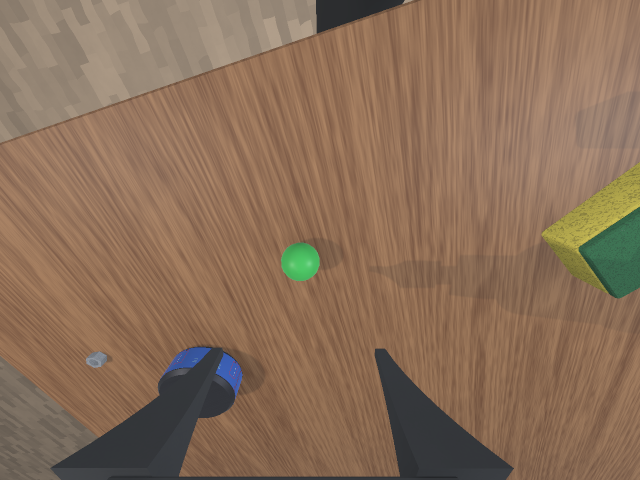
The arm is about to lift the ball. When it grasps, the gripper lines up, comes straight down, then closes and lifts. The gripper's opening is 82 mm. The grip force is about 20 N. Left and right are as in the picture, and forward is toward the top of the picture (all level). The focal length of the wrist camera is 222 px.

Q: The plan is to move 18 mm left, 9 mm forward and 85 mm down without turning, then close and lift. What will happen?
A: It's held firmly, and lifts cleanly.

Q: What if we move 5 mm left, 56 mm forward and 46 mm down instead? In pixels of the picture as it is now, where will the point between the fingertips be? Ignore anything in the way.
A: [293, 223]
